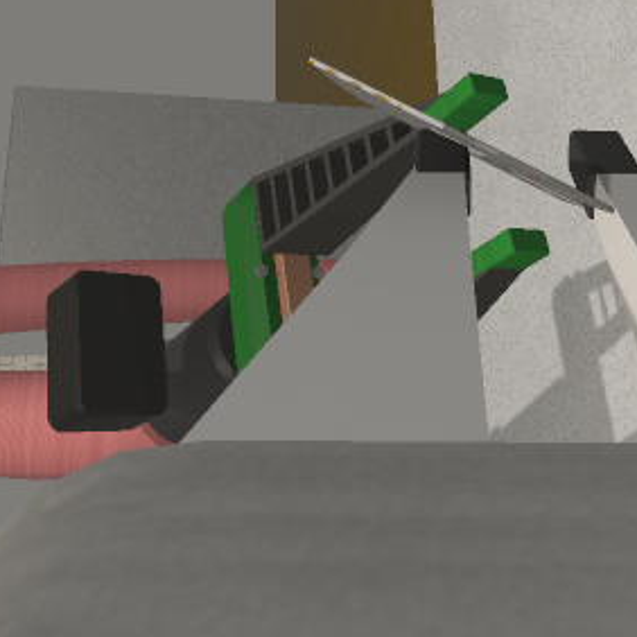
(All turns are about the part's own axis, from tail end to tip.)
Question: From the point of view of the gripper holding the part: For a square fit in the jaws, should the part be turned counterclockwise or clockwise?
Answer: counterclockwise
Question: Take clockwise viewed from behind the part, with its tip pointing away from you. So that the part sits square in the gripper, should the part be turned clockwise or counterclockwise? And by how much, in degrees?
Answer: counterclockwise, 26°
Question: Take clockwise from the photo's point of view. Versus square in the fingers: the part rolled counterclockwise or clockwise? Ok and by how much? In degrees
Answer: clockwise, 26°
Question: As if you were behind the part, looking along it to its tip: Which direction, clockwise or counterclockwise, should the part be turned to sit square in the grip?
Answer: counterclockwise
